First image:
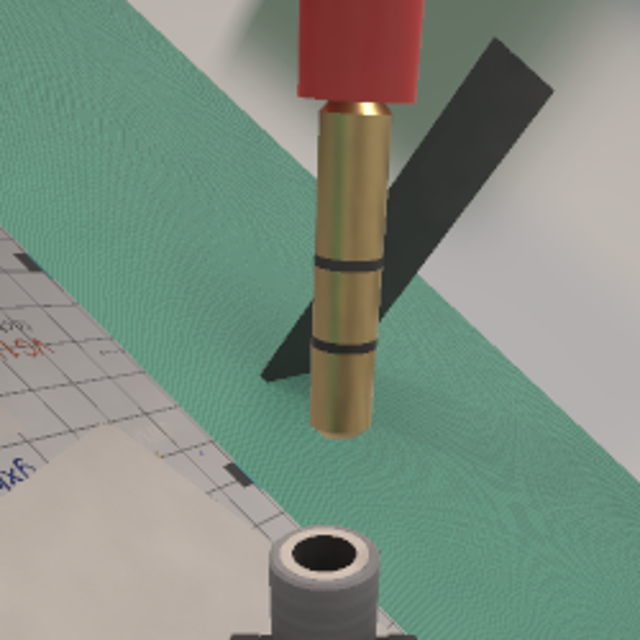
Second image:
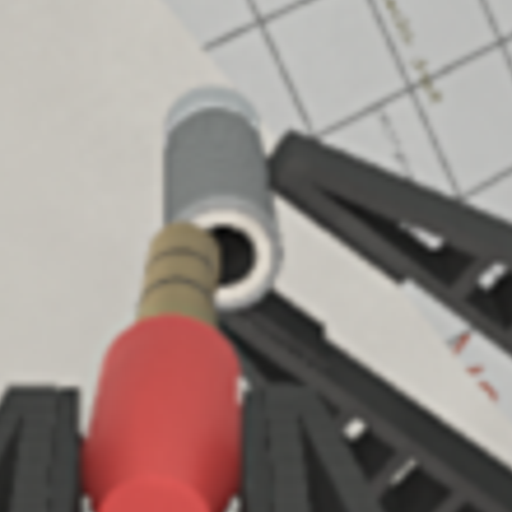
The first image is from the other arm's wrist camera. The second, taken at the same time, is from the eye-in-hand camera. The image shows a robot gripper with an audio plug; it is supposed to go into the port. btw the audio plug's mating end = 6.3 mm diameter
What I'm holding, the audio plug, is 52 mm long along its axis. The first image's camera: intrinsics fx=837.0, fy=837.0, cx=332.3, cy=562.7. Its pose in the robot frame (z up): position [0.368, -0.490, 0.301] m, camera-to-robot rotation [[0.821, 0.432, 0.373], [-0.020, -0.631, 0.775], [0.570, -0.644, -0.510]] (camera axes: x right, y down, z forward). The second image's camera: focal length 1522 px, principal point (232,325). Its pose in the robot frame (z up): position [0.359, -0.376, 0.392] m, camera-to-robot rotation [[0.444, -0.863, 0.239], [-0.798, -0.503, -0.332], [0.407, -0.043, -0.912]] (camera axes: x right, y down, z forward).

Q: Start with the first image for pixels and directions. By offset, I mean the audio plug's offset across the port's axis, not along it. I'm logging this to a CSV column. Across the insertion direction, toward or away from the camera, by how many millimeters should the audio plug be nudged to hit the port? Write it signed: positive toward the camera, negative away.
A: 6.1

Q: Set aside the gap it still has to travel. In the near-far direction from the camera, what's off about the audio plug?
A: It's too far from the camera.

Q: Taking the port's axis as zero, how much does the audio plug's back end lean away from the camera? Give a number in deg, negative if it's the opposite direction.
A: 4.4

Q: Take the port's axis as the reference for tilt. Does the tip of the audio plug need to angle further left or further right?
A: Further right
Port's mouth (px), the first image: (324,553)
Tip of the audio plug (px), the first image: (339,431)
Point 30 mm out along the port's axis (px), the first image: (326,261)
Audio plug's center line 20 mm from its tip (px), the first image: (350,225)
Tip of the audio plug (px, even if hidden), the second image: (183,252)
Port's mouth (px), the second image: (223,256)
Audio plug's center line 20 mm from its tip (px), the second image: (175,331)
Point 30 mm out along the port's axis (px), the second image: (235,396)
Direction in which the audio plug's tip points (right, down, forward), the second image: [0.00, -0.35, 0.94]
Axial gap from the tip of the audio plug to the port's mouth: 1.11 cm
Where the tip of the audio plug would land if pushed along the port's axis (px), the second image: (182,209)
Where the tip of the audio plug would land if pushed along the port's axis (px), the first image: (338,522)

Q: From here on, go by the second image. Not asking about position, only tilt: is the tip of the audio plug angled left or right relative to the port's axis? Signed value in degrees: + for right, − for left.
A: 2.2
